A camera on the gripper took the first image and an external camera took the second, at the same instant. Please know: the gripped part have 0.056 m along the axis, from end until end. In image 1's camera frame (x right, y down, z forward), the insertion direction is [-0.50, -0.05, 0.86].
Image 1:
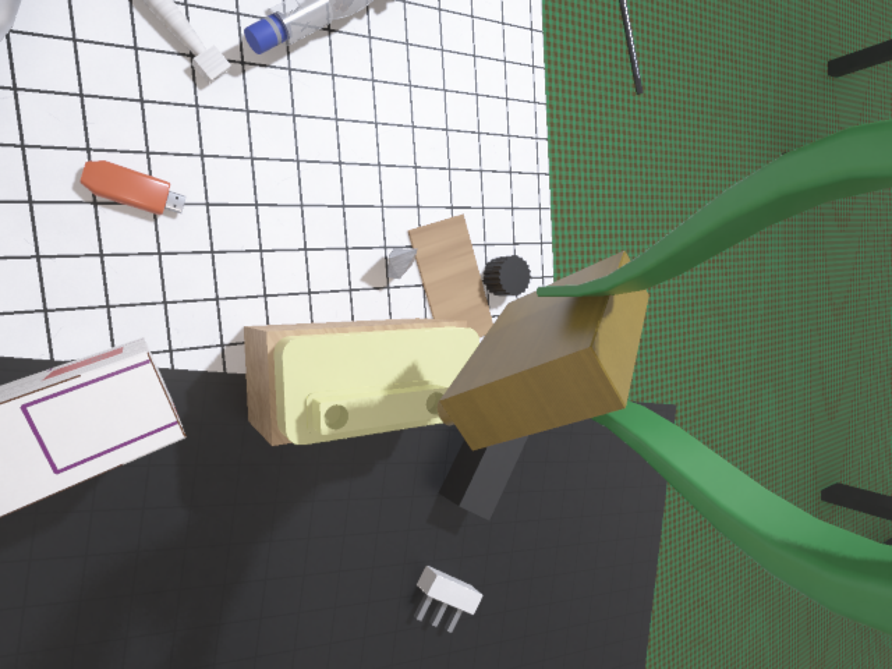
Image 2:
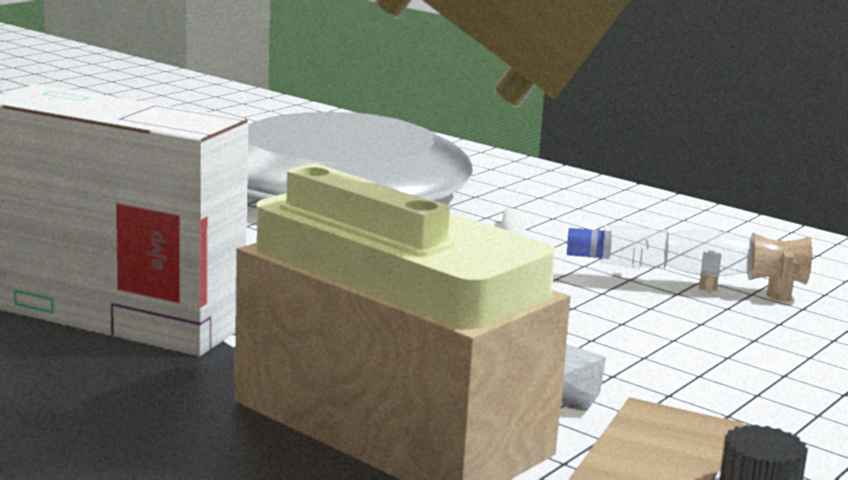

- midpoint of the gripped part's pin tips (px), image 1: (469, 375)
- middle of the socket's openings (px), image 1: (388, 409)
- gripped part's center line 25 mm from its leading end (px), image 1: (531, 352)
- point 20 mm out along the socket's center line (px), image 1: (411, 419)
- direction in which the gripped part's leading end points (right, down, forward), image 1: [-0.76, 0.34, 0.56]
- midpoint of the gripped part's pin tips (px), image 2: (445, 54)
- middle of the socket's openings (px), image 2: (366, 187)
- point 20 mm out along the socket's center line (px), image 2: (369, 121)
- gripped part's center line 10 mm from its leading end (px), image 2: (466, 26)
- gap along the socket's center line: 3.97 cm
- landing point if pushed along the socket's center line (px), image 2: (437, 186)
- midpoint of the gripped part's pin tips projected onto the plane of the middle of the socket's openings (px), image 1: (416, 363)
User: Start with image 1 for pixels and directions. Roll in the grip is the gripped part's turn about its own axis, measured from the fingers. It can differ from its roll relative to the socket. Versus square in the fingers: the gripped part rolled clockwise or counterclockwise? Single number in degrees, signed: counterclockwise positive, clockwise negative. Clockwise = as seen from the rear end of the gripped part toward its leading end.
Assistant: 25
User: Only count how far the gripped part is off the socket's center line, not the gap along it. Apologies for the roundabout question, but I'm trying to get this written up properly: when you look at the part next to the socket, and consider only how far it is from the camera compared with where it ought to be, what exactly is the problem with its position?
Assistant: It's too far from the camera
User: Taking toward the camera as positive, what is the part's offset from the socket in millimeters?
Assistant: -5.5 mm
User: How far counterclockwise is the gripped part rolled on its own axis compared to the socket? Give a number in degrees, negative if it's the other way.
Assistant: 30
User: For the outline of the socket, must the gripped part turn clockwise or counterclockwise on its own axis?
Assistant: clockwise
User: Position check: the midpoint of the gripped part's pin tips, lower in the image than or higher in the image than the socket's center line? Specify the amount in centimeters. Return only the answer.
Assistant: 2.07 cm higher
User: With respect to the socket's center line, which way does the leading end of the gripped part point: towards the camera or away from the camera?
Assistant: towards
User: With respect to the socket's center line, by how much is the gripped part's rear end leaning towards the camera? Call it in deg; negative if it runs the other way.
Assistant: -15
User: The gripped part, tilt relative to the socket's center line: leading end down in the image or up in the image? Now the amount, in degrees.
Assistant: 29 deg down
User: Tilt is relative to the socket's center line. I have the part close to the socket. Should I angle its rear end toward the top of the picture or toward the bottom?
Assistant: Bottom
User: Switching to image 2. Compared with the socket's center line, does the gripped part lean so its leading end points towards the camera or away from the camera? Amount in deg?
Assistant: 1 deg towards
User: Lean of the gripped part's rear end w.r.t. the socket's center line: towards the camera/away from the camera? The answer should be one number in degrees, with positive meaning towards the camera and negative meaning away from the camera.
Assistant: -1
